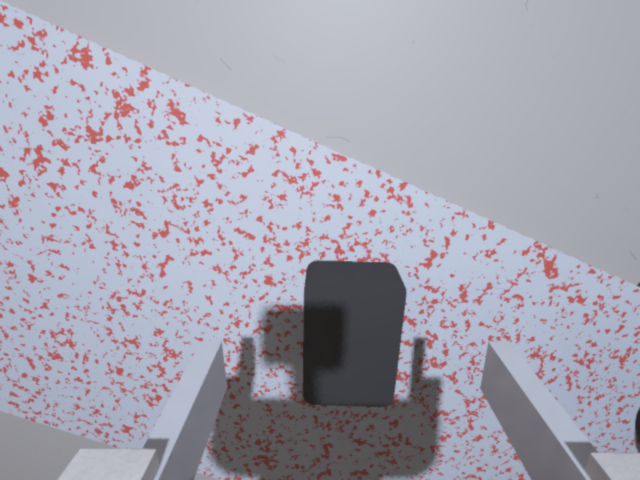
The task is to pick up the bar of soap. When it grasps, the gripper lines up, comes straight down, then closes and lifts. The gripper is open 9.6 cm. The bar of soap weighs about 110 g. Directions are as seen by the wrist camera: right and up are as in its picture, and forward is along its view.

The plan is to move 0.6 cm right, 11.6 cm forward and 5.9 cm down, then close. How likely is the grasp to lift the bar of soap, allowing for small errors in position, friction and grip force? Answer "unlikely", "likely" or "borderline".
borderline

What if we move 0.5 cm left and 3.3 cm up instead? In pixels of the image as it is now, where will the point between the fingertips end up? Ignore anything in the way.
[341, 272]

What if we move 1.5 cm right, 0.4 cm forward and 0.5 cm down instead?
[392, 372]

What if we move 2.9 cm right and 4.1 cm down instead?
[429, 471]

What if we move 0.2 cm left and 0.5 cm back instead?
[349, 366]
